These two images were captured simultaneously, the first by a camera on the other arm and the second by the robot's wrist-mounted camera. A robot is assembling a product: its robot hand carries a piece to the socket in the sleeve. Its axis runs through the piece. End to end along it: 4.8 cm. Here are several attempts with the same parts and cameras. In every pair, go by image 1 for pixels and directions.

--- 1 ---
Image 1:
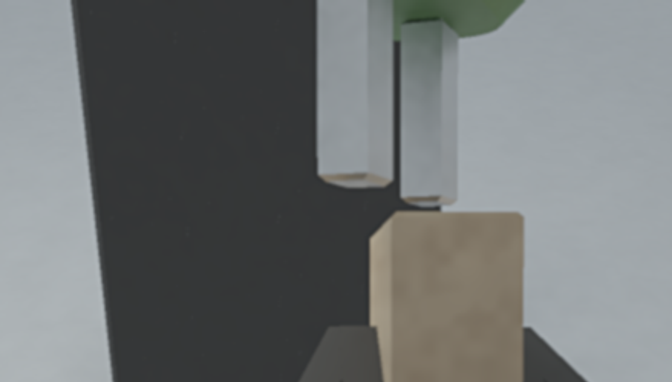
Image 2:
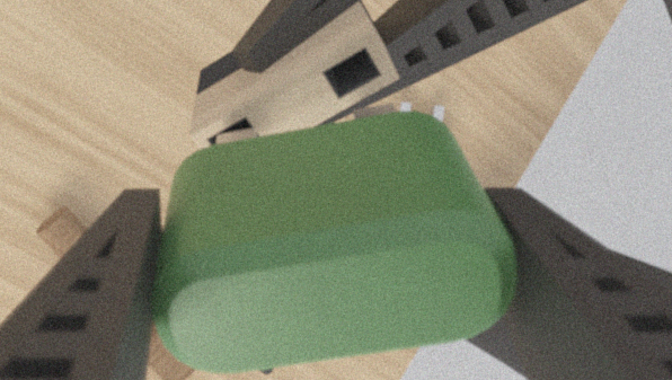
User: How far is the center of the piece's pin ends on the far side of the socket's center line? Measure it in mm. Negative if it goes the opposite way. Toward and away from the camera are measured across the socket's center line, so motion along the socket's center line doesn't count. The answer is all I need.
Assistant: -1
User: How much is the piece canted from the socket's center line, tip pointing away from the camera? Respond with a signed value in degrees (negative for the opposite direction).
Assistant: 0
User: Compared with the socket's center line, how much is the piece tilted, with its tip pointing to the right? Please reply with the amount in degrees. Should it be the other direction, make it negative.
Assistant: 0
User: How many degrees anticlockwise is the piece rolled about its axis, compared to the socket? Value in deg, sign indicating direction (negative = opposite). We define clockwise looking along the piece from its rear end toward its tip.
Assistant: -21
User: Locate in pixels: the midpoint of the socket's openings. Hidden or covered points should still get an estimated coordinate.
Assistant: [433, 225]
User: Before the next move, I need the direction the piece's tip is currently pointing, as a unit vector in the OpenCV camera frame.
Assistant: [0.00, 1.00, 0.07]

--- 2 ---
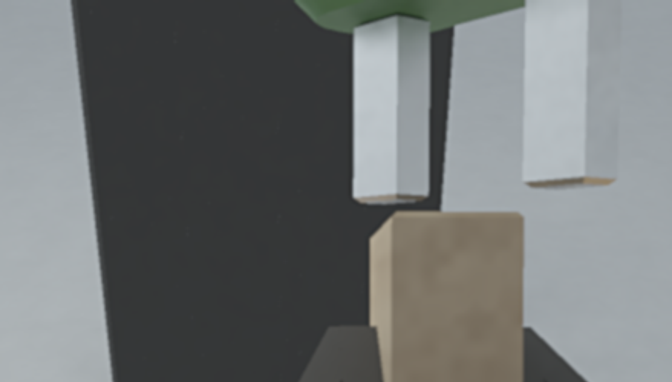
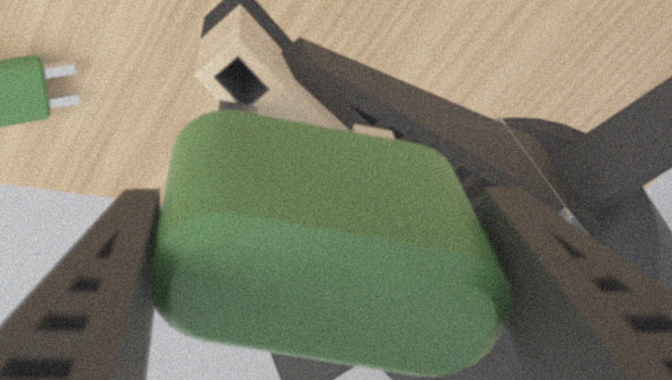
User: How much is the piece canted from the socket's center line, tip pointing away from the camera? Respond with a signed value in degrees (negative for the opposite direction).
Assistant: 1
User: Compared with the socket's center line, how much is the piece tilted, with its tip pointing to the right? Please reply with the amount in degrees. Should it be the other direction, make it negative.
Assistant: 0
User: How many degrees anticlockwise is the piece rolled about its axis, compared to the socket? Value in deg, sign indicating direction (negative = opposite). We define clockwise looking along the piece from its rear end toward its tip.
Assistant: 37
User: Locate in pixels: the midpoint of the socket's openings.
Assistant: [433, 225]
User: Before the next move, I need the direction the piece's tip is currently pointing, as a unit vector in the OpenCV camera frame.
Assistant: [0.00, 1.00, 0.09]

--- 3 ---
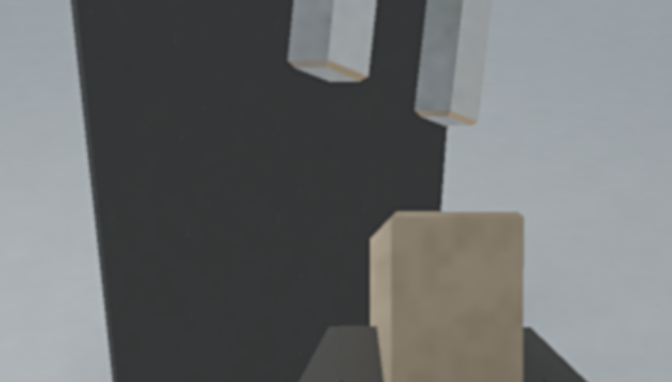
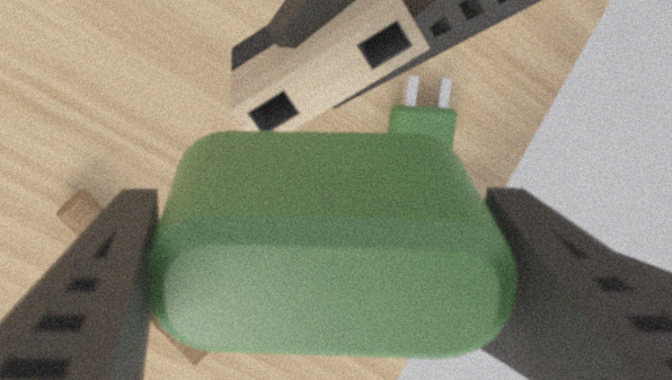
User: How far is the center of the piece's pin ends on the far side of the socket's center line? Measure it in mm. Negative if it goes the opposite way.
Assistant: 6
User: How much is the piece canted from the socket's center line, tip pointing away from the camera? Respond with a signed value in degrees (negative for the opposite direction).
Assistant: 0
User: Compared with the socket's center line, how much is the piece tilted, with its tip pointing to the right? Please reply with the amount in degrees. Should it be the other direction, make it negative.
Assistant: -6
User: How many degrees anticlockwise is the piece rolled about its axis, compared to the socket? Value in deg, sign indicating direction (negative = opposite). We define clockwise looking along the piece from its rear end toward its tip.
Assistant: -34
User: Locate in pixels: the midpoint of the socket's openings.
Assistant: [433, 225]
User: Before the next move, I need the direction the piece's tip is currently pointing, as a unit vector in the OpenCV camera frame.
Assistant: [-0.11, 0.99, 0.08]

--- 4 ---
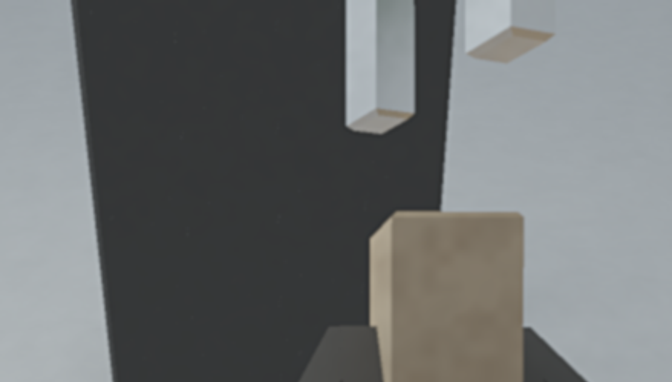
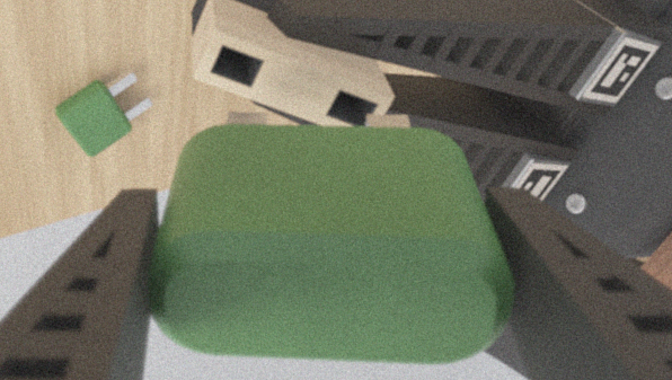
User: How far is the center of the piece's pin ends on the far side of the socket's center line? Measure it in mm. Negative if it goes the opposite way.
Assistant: -2
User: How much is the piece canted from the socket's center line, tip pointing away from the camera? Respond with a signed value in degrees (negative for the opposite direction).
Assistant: -7
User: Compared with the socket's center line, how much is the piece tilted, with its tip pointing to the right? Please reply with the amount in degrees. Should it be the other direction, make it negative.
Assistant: 1
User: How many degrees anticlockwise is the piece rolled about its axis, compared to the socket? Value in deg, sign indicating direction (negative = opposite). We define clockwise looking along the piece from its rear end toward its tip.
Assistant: 24
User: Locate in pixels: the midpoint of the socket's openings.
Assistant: [433, 225]
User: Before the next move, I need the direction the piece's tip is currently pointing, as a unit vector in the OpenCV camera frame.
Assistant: [0.00, 1.00, -0.06]

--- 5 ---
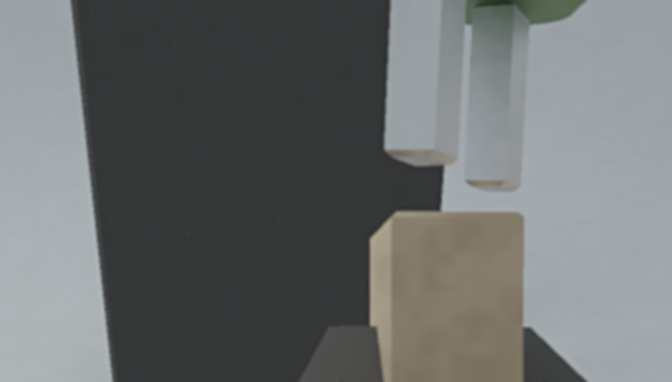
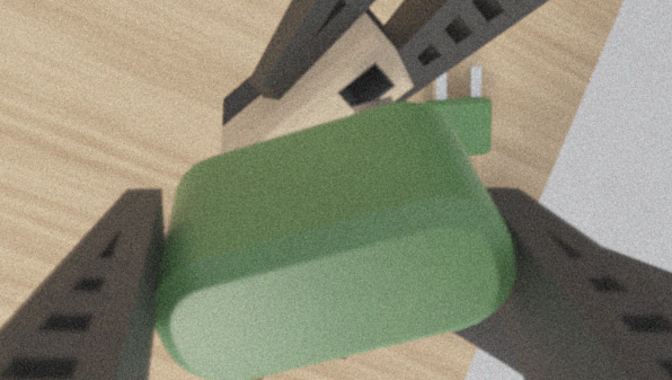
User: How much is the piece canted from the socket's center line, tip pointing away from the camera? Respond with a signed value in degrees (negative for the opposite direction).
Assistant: 0
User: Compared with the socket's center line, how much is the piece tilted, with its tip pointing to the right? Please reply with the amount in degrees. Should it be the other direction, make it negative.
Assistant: -2
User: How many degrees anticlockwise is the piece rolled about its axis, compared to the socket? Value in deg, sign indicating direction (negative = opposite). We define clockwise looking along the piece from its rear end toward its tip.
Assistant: -23
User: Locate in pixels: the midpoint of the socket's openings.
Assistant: [433, 225]
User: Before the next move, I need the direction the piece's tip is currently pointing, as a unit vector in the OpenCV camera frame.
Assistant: [-0.04, 1.00, 0.08]
